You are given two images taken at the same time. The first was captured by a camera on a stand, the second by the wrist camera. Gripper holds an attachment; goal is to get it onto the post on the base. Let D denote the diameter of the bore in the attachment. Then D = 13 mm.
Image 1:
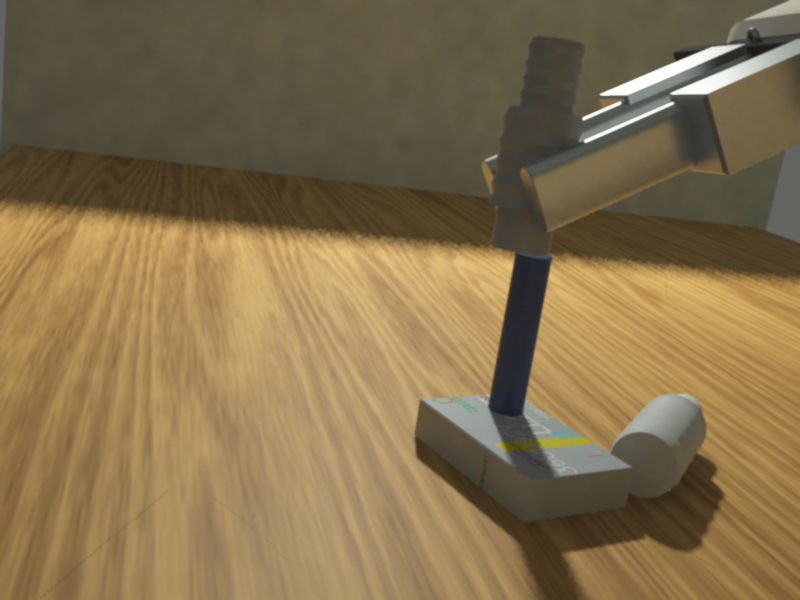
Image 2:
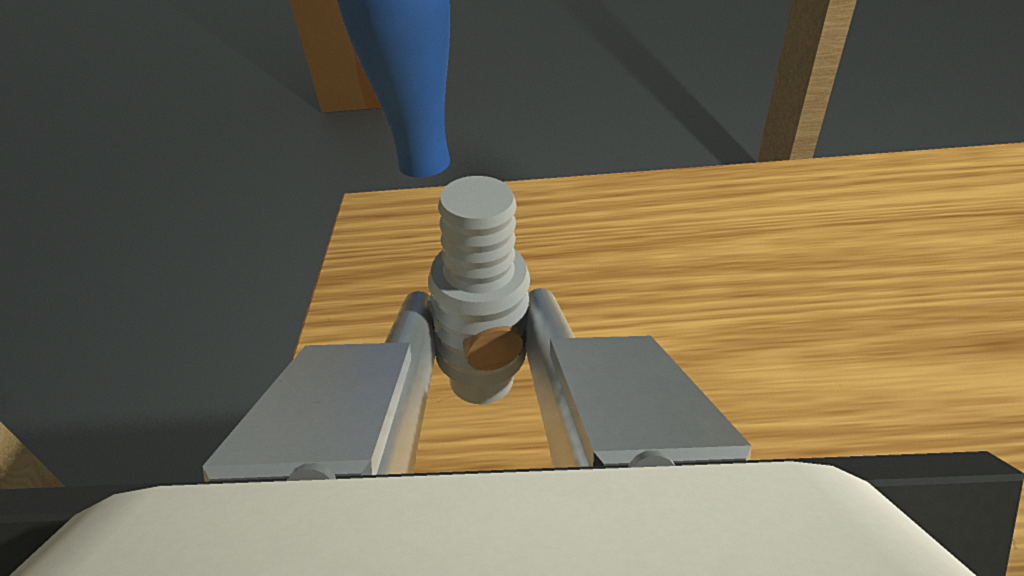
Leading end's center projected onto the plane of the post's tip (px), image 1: [512, 288]
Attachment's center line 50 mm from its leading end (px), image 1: [552, 72]
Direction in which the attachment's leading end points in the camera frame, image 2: [-0.02, 0.72, 0.69]

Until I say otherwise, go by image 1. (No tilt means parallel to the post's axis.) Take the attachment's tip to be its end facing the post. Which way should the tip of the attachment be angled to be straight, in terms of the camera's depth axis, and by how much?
Away from the camera, 5°

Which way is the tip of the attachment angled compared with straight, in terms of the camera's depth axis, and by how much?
Toward the camera, 5°
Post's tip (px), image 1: [534, 254]
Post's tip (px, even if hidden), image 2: [700, 477]

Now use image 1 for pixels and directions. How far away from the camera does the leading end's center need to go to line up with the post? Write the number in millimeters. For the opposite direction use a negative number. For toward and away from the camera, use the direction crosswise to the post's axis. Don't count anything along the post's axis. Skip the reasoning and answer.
58.2
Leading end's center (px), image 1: [519, 250]

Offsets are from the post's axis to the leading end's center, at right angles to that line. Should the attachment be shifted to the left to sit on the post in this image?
No
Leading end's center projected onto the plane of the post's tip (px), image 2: [485, 405]
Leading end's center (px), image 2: [481, 378]
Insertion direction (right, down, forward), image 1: [-0.14, 0.96, 0.25]
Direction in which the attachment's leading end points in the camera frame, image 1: [-0.16, 0.97, 0.16]
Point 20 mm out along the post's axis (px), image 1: [544, 197]
